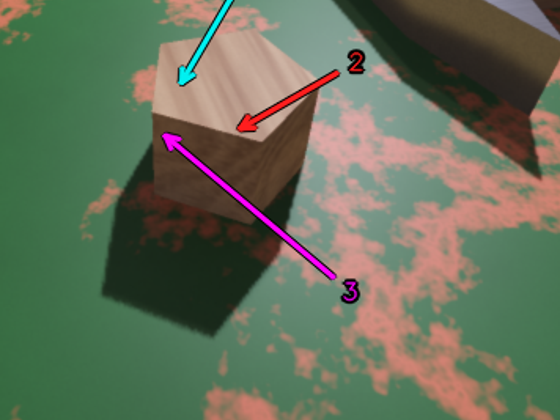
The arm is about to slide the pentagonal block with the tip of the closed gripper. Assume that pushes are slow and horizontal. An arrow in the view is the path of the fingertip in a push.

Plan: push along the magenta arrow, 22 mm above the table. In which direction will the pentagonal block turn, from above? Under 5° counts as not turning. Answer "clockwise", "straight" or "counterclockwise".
clockwise
